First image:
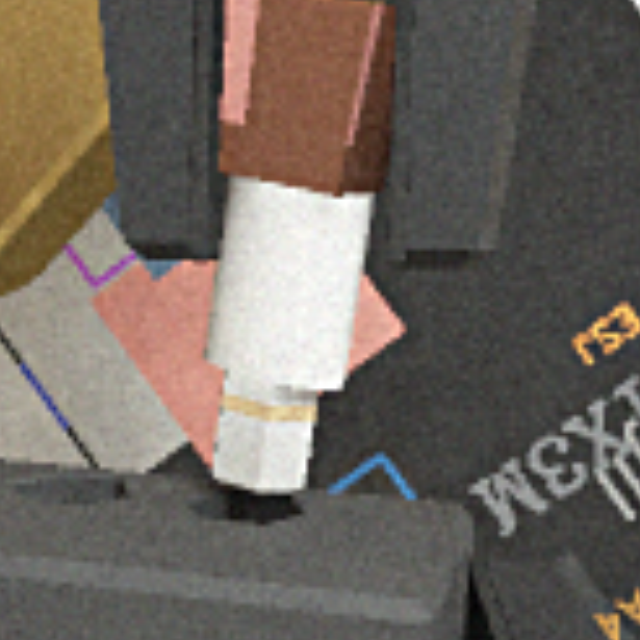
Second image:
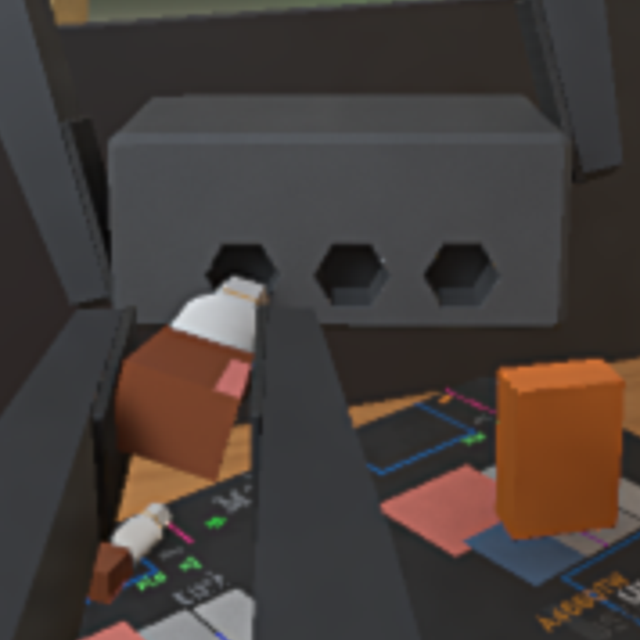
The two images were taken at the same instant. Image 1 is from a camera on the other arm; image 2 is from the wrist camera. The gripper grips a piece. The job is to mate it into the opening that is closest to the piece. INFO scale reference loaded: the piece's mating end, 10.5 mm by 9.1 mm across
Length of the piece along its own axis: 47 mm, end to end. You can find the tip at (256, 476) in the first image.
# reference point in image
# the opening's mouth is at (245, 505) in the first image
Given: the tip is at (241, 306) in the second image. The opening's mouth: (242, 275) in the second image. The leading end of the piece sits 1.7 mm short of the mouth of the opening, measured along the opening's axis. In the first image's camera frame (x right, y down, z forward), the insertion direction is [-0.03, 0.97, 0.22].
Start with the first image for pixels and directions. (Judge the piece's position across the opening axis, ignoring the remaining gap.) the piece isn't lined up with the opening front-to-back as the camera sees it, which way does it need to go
forward, toward the camera
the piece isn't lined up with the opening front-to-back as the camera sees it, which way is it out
back, away from the camera
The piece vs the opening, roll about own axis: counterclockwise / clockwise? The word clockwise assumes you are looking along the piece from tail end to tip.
Clockwise
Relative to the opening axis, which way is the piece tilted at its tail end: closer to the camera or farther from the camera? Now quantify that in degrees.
1.4° closer
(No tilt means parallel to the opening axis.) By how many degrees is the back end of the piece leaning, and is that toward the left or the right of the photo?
6.3°, toward the right.
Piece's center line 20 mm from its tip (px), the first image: (286, 279)
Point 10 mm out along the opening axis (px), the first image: (248, 405)
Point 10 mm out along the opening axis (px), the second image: (237, 294)
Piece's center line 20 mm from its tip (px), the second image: (215, 348)
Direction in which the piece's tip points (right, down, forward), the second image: [0.15, -0.21, 0.97]
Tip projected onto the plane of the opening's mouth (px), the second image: (242, 302)
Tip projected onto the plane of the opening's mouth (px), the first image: (256, 493)
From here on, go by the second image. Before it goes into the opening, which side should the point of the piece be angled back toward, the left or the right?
It should be angled back toward the left.
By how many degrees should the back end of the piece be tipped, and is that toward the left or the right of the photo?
6.2°, toward the right.
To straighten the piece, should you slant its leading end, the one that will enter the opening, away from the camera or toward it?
away
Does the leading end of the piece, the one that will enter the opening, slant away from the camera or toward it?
toward
